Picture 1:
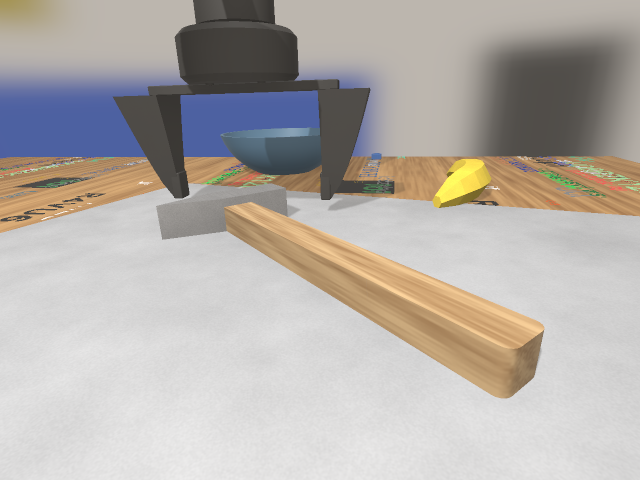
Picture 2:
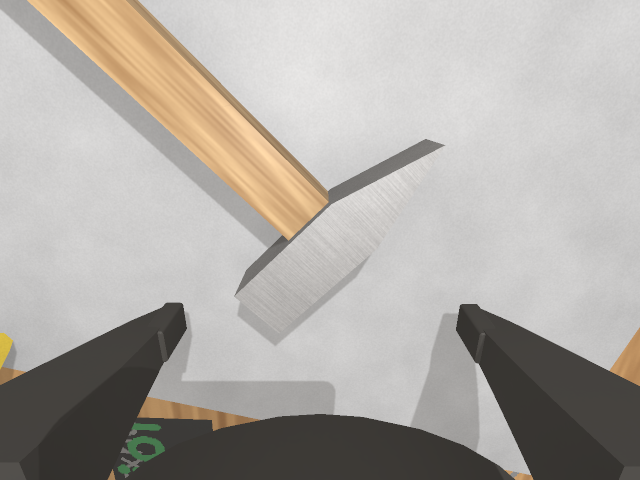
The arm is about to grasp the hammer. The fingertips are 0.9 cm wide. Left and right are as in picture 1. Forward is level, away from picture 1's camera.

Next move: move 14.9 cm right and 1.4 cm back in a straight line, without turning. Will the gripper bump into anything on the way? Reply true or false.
true
